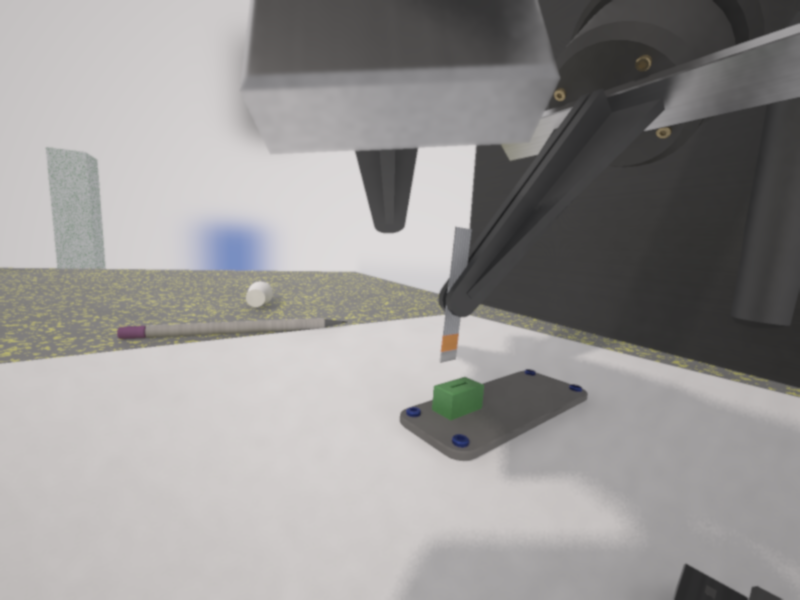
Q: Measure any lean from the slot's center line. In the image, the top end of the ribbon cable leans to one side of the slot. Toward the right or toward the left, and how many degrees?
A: Toward the right, 2°
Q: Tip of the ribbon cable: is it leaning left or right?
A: Left.
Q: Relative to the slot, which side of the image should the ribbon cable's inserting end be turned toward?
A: Right
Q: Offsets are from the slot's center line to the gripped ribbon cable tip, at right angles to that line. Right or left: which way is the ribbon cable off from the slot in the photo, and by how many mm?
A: Left, 4.8 mm
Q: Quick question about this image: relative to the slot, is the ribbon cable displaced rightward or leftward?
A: It's displaced leftward.
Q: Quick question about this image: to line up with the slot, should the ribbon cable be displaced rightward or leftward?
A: It should be displaced rightward.
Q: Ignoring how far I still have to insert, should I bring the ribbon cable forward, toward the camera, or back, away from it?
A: I should bring it back.
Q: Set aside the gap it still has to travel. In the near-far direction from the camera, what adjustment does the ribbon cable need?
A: Move it farther from the camera.
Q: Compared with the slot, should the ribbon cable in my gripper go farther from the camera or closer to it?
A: It should go farther from the camera.
